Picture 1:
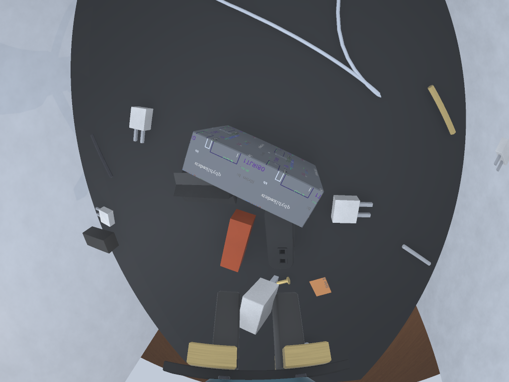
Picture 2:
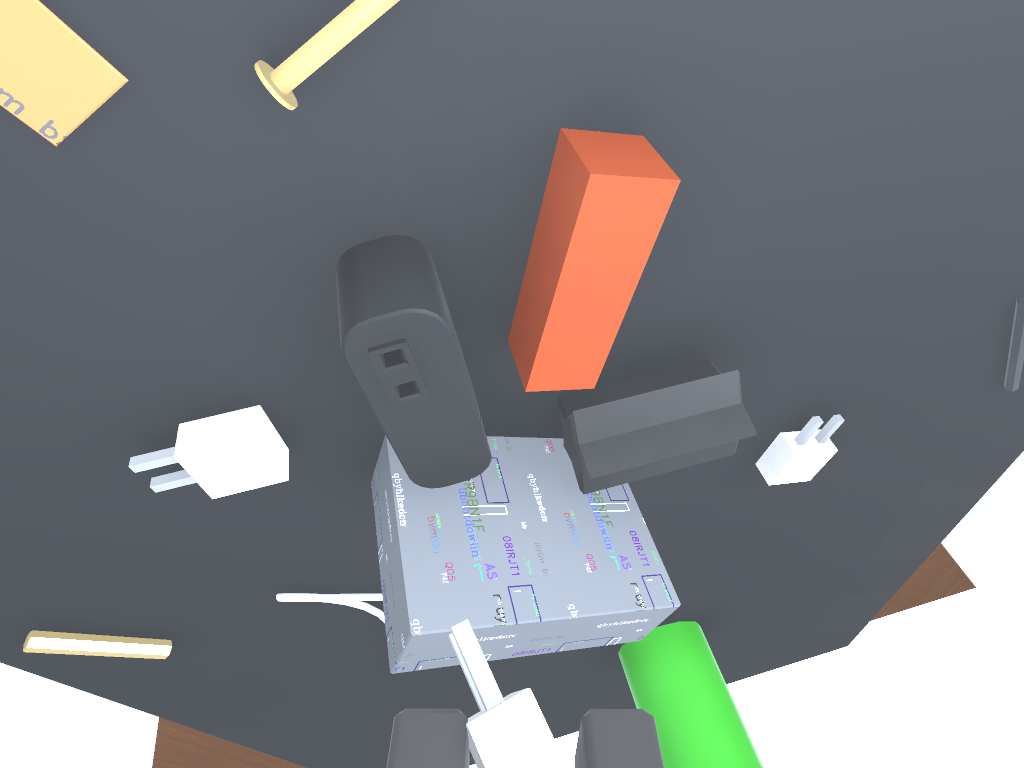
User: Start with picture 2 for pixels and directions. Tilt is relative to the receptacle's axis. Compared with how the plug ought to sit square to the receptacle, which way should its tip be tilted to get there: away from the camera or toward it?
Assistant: Away from the camera
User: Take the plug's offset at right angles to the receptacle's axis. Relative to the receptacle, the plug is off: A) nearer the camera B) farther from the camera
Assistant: B
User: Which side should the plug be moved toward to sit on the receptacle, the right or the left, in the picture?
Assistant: left
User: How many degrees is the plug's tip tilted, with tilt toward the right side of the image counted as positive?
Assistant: -14°
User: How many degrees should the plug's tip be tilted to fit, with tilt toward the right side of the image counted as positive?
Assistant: 14°
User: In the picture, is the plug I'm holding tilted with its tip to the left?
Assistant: Yes
